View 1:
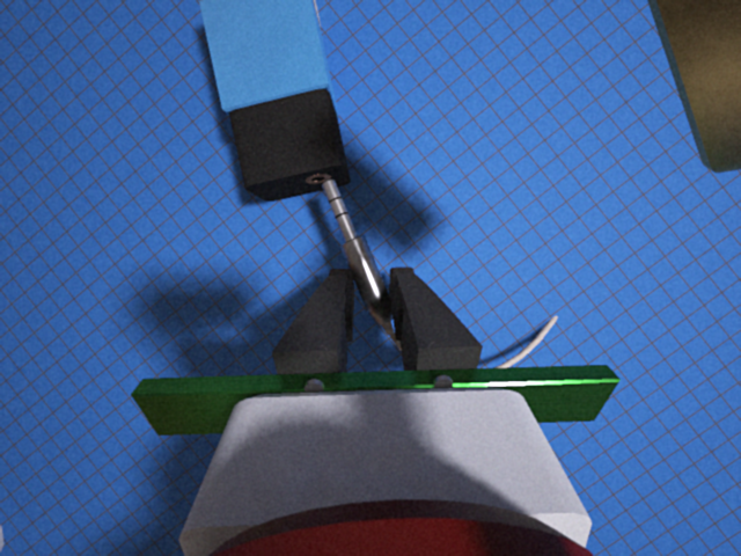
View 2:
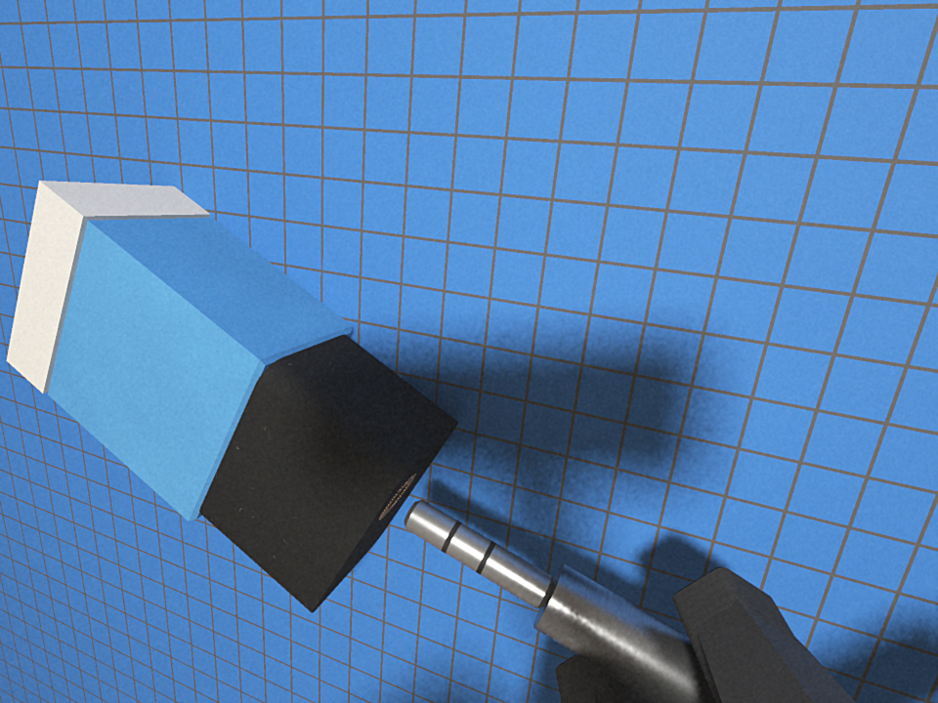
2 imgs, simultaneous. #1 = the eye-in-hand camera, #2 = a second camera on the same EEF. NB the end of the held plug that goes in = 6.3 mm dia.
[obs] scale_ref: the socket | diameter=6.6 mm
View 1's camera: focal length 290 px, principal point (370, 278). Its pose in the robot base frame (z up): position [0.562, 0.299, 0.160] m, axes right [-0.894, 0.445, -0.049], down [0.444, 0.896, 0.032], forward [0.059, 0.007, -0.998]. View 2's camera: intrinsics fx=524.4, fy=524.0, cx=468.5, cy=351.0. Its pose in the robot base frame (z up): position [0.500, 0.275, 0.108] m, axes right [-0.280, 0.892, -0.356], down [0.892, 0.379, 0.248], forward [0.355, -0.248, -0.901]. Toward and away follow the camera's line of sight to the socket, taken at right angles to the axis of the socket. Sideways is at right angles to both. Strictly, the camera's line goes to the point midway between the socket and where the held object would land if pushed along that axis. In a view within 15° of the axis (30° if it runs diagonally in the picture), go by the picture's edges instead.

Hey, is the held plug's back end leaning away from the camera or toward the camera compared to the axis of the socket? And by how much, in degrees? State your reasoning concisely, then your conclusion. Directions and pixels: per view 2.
If it were straight, the held plug would be seen about 87° from end-on
It's seen about 80° from end-on
Its back end leans 87 - 80 = 7° toward the camera, so its tip points away from the camera
Answer: Toward, 7°

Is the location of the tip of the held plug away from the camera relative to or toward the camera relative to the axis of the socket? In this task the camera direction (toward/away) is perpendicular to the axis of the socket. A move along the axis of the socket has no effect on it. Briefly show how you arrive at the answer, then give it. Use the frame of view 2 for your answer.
View 2: tip at (410, 511), socket at (397, 496)
View 1: tip at (327, 181), socket at (318, 179)
Let g be the gap along the axis, d the offset away from view 2's camera, and s the offset downward in view 2
s ≈ 0.8 mm
In view 2 it looks 3.8 mm out along the axis: 1.0 g + 0.09 d = 3.8
In view 1 it looks 3.9 mm across the axis (right is positive): -0.53 d - 0.85 s = 3.9
Solving: g = 4.6 mm, d = -8.6 mm
Answer: Toward

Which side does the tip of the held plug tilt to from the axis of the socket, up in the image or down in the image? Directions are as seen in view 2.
Down

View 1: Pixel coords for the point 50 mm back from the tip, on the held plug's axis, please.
(369, 282)

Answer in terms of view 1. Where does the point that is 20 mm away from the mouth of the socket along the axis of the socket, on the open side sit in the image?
(326, 219)

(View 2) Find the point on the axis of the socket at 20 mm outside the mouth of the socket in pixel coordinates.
(472, 557)

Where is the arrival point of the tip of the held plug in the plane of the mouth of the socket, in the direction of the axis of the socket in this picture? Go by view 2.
(392, 497)

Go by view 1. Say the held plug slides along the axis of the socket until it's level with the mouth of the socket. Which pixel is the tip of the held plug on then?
(325, 171)

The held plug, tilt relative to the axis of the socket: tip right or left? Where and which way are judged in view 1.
Left

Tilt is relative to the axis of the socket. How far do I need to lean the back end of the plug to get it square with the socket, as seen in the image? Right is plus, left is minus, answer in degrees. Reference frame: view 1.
-11°

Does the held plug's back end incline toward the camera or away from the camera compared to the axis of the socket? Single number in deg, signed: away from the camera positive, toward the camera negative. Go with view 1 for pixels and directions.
-2

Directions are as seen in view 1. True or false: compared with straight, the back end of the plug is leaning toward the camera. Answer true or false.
true
